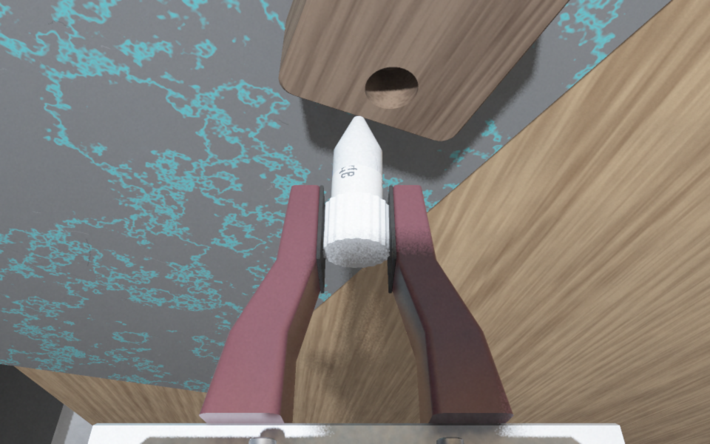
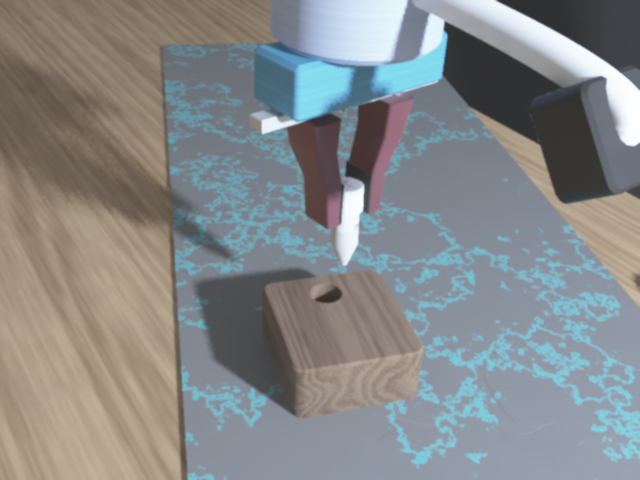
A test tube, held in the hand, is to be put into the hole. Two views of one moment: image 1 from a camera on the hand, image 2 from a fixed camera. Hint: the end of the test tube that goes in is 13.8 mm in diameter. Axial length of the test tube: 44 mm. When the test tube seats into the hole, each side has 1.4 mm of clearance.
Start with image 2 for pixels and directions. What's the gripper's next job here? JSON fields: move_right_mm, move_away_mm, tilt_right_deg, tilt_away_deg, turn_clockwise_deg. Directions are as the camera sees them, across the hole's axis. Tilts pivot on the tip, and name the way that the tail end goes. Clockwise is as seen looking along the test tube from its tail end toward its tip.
{"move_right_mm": -7.8, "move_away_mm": -6.7, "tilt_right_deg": 3, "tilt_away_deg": -4, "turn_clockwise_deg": 0}

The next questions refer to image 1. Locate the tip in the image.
x=358, y=120

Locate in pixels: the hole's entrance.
x=391, y=88

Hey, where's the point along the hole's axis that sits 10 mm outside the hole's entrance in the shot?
x=392, y=111

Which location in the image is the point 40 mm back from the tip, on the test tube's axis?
x=356, y=240

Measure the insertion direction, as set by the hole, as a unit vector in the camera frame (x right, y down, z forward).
[0.00, -0.82, 0.57]

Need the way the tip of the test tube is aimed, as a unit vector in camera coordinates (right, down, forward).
[0.02, -0.87, 0.49]

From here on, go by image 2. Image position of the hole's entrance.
x=325, y=293

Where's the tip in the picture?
x=343, y=263

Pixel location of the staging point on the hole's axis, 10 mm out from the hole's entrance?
x=326, y=277

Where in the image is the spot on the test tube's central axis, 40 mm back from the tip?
x=345, y=191

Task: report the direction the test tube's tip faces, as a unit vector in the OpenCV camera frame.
[-0.01, 0.88, 0.48]

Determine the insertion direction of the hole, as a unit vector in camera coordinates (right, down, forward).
[-0.05, 0.84, 0.54]

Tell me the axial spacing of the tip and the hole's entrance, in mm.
14.2 mm

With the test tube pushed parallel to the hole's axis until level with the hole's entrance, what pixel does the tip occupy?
x=341, y=286

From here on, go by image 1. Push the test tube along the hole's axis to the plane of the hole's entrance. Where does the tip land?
x=358, y=87
